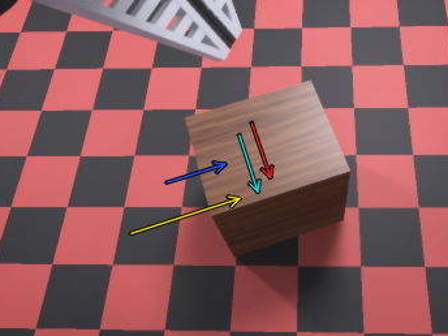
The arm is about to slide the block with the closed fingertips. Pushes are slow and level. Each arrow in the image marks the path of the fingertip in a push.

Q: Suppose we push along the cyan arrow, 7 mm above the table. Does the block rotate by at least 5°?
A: Yes.
